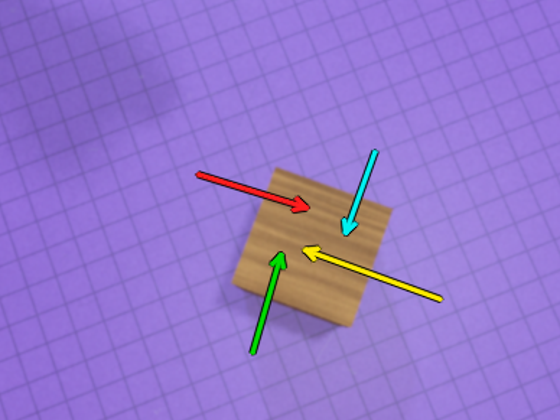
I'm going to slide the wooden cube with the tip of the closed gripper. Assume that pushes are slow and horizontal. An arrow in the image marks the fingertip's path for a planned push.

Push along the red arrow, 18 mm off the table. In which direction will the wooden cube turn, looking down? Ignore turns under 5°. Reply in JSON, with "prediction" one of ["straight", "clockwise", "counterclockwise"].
{"prediction": "clockwise"}

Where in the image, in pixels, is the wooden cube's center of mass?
[310, 253]

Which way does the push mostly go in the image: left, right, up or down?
right

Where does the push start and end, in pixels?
From [198, 174] to [306, 207]
